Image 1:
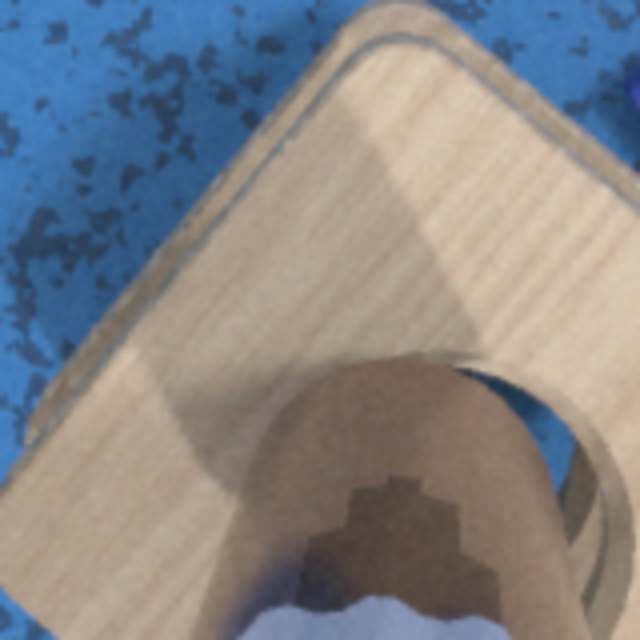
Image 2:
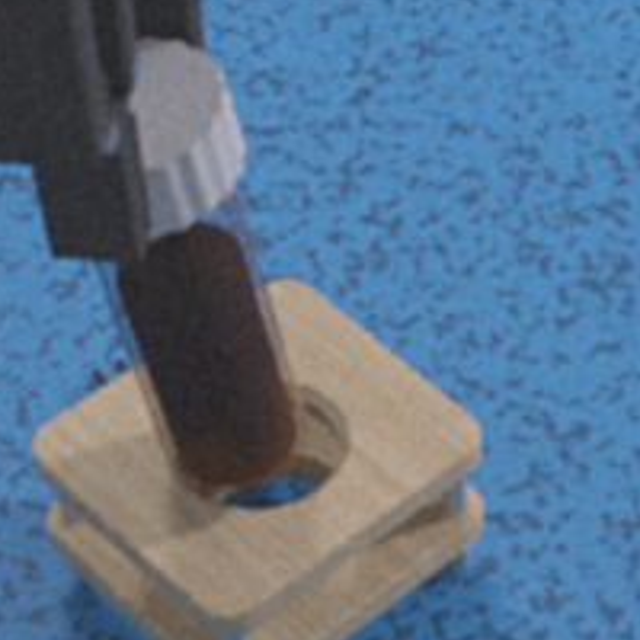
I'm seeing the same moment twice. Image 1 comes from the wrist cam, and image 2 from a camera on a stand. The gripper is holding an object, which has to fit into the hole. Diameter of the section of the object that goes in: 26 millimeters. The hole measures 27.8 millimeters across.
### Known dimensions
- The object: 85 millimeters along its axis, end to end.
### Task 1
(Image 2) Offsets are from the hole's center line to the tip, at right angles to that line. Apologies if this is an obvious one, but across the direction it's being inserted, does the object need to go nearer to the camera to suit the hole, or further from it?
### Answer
further

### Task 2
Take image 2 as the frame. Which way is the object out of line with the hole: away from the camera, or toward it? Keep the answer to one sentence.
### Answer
It is out of line toward the camera.

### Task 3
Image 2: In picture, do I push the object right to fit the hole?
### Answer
Yes

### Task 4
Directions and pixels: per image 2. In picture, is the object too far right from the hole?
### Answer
No

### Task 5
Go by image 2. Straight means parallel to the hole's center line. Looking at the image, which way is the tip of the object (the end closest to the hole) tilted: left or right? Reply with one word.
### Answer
right

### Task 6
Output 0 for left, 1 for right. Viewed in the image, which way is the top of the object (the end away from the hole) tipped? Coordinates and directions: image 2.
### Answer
0
